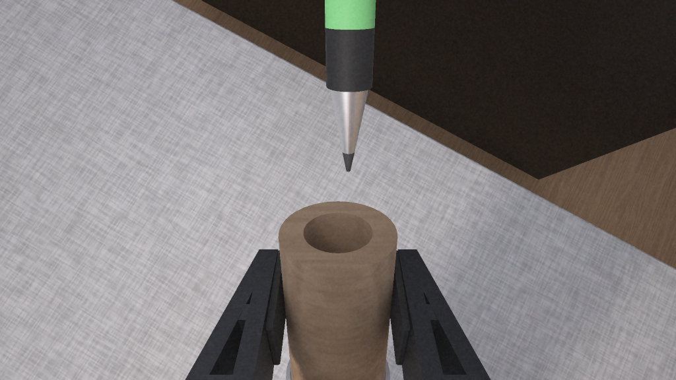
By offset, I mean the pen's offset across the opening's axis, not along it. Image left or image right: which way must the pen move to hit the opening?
Image left

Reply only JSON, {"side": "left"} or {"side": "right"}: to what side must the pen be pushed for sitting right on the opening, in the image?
{"side": "left"}

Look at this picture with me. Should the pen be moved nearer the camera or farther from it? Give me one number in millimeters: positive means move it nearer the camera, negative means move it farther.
-2 mm
